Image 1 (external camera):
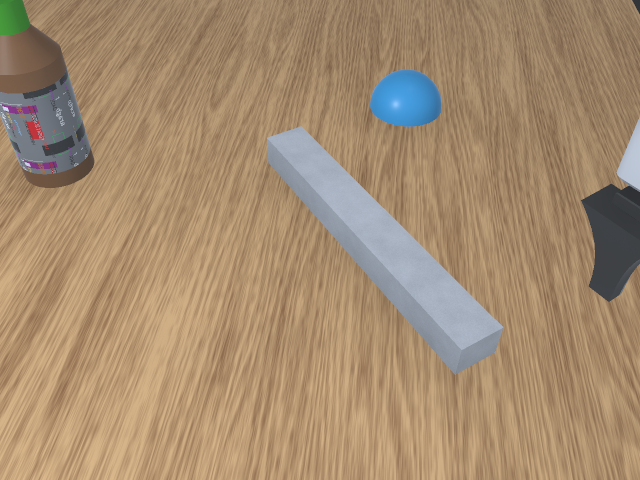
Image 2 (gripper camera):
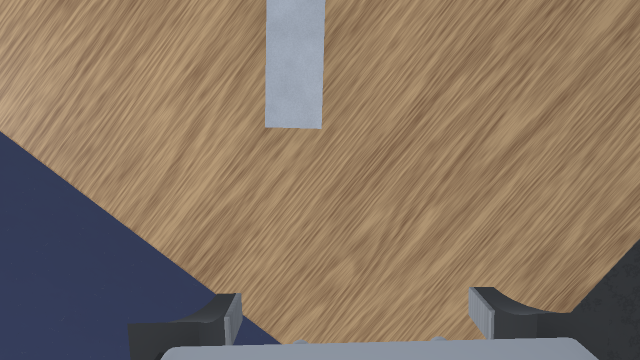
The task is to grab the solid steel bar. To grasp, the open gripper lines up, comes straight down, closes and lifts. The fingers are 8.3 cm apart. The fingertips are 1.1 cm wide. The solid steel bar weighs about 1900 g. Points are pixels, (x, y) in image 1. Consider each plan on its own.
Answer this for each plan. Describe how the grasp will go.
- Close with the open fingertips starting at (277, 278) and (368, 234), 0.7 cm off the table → A finger hits the solid steel bar on the way in.
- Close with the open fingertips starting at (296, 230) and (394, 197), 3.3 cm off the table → The fingers miss it, and close on air.
